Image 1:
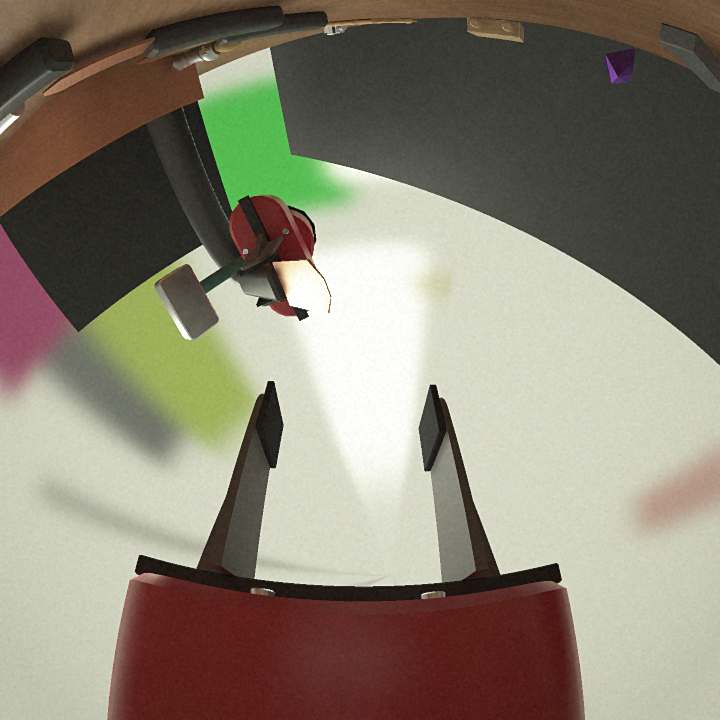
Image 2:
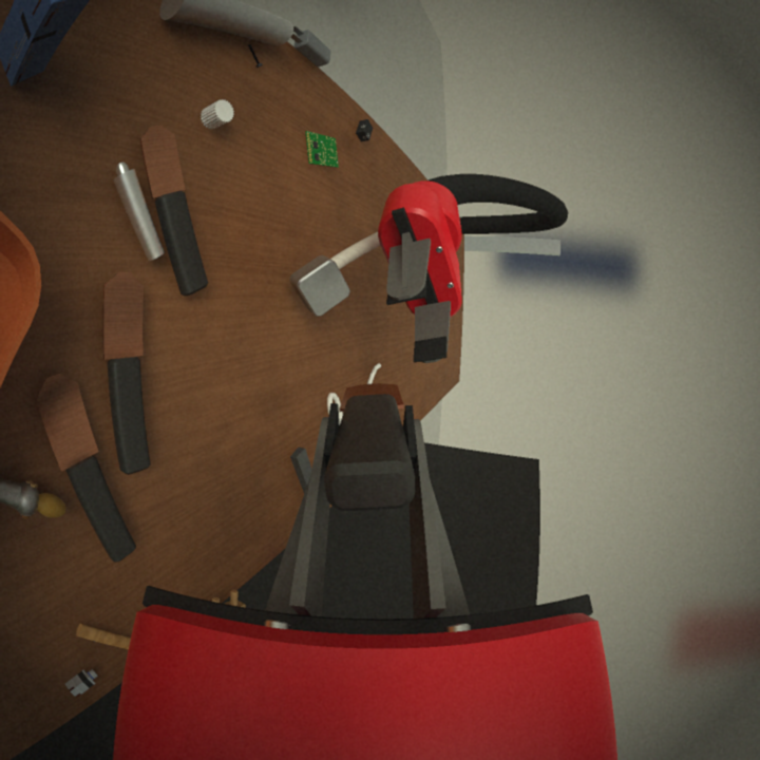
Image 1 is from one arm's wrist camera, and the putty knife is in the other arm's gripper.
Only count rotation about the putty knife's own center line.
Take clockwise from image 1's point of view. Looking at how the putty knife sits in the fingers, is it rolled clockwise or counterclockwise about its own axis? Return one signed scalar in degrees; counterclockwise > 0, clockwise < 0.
-5
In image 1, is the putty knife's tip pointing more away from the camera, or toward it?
toward
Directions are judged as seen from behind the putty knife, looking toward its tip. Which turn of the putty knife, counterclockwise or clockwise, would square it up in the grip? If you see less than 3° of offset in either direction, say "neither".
clockwise
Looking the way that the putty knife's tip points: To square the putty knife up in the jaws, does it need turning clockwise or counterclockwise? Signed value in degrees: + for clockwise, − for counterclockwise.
5
